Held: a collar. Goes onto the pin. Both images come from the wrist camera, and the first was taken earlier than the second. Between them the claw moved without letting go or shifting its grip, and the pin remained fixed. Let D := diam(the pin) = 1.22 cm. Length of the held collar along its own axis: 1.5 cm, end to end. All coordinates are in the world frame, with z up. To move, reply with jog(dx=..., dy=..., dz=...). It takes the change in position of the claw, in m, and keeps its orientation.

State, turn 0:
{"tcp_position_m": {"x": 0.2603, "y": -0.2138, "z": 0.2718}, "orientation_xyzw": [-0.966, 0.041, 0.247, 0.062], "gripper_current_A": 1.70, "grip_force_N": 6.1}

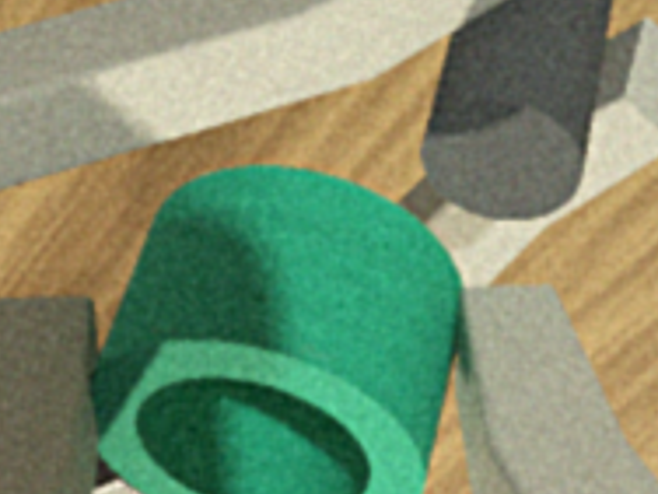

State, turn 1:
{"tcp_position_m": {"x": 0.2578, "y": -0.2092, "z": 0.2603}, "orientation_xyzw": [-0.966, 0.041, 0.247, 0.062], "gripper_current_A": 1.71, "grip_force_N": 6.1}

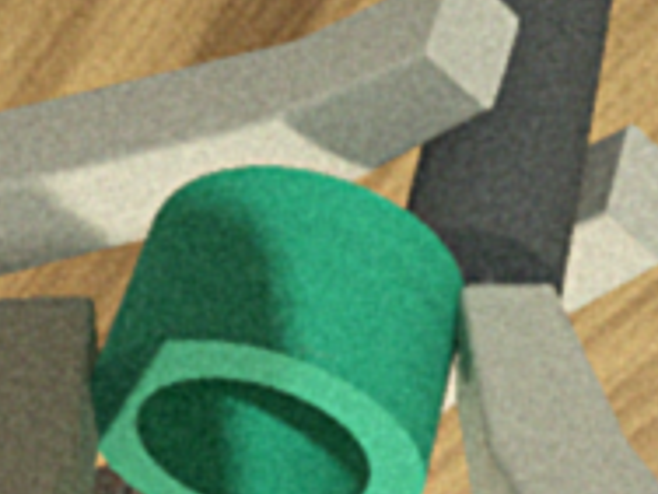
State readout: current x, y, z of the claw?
{"x": 0.2578, "y": -0.2092, "z": 0.2603}
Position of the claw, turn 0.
{"x": 0.2603, "y": -0.2138, "z": 0.2718}
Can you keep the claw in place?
jog(dx=0.0000, dy=0.0000, dz=0.0000)
